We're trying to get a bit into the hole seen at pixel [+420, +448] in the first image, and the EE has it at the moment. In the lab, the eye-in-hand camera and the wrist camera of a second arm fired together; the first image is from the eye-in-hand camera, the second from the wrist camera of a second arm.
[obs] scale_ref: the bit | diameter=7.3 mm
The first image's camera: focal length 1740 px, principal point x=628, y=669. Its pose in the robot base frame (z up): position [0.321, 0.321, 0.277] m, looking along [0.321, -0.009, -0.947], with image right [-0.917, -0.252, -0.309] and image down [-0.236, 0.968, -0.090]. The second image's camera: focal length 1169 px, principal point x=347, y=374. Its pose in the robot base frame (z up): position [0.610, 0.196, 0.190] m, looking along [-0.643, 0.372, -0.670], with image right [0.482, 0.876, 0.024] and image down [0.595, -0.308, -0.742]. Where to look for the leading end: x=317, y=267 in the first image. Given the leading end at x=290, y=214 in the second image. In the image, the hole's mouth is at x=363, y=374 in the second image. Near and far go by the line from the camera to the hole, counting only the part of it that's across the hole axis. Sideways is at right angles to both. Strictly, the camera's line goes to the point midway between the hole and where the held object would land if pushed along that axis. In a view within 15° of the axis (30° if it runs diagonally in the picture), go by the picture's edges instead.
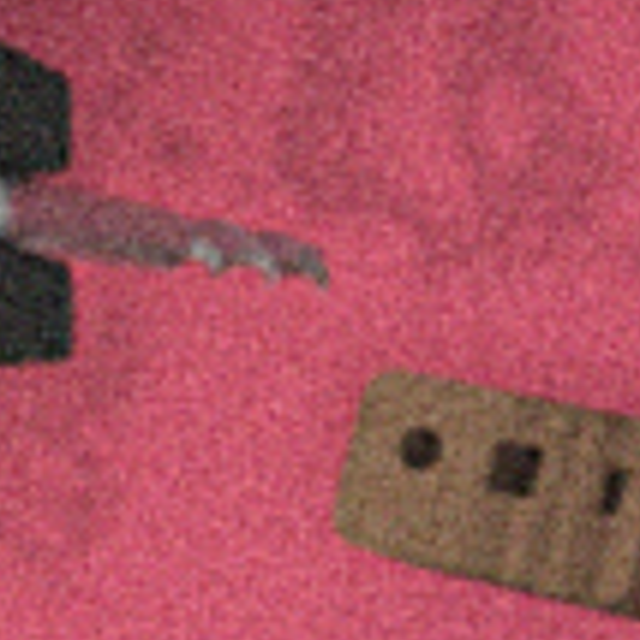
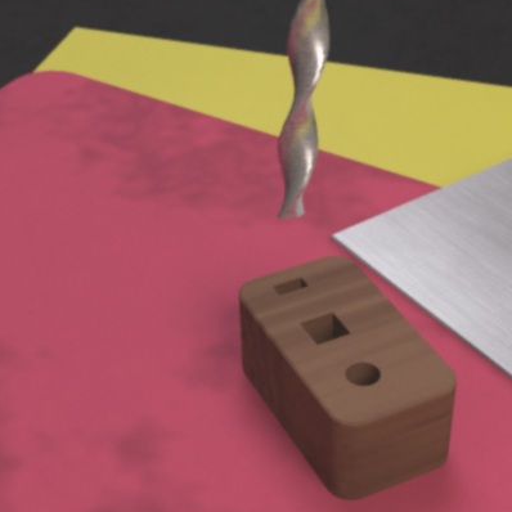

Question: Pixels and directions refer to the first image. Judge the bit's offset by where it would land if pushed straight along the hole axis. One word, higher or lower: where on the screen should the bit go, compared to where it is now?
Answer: lower

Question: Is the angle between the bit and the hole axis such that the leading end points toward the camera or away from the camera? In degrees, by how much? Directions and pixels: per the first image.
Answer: away, 14°

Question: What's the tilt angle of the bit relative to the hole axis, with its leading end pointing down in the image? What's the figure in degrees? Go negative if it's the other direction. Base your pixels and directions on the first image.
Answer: -9

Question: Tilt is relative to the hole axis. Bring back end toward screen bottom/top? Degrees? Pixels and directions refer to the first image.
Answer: Toward screen top, 9°
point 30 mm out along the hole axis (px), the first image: x=333, y=405
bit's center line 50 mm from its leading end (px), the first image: x=157, y=239
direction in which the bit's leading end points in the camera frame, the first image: [0.18, -0.16, 0.97]
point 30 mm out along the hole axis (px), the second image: x=367, y=260
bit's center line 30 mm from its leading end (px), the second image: x=307, y=47
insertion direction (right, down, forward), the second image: [-0.02, 0.74, 0.67]
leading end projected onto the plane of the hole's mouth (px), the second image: x=292, y=395
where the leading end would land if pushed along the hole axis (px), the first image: x=450, y=353
